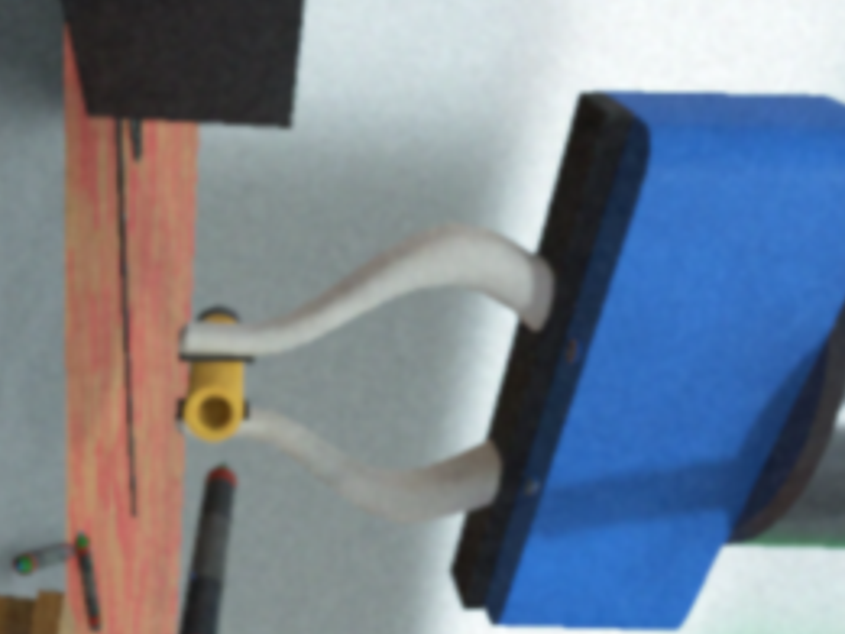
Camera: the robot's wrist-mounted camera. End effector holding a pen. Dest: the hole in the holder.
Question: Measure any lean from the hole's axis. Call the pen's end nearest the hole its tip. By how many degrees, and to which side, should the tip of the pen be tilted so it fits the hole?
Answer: 3° to the left

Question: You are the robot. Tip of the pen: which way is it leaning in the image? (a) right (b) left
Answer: a

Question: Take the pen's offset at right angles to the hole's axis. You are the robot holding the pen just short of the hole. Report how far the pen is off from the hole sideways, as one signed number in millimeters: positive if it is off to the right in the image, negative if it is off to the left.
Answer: +3 mm

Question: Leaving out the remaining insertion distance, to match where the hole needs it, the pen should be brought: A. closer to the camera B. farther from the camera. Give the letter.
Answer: A
